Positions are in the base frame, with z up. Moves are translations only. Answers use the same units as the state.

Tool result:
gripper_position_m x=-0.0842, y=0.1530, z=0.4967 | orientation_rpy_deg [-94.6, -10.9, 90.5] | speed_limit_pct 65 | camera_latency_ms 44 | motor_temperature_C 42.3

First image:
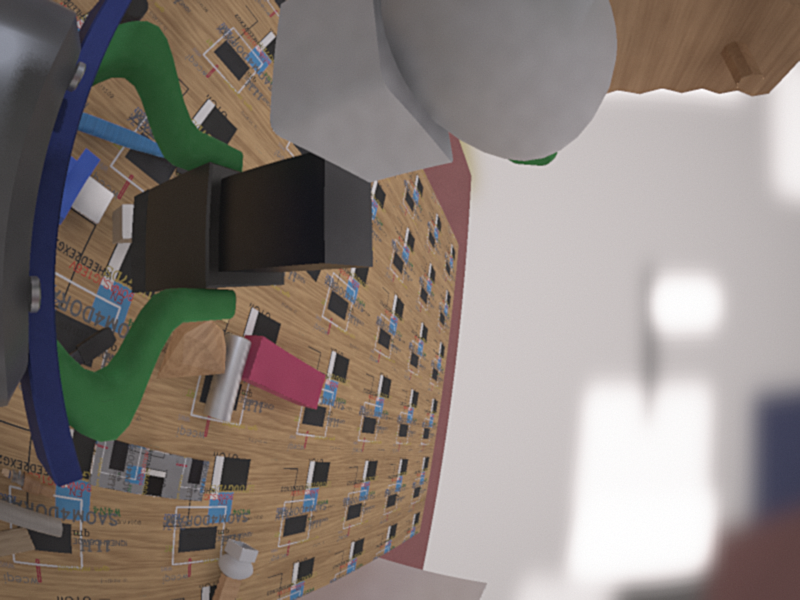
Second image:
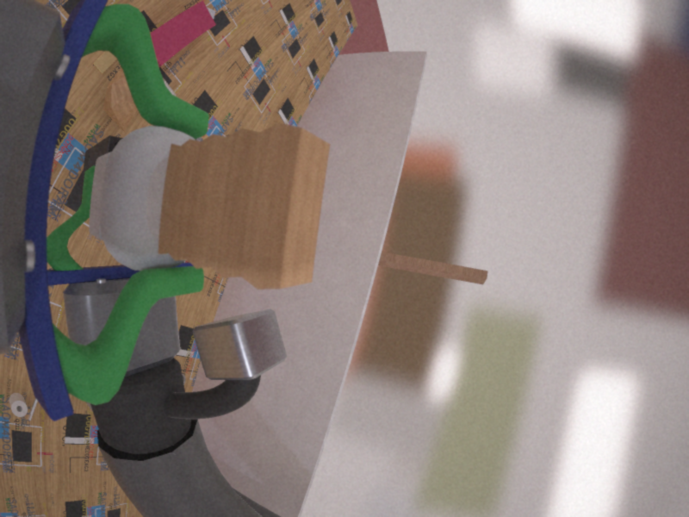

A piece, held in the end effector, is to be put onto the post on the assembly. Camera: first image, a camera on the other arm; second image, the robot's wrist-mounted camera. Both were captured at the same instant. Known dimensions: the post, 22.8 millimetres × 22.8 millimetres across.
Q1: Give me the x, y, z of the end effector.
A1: x=-0.0842, y=0.1530, z=0.4967
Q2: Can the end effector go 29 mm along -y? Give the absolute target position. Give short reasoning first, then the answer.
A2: Now at x=-0.0842, y=0.1530, z=0.4967
Move by x=0.0000, y=-0.0290, z=0.0000
x: -0.0842 + 0.0000 = -0.0842
y: 0.1530 - 0.0290 = 0.1240
z: 0.4967 + 0.0000 = 0.4967
Answer: x=-0.0842, y=0.1240, z=0.4967
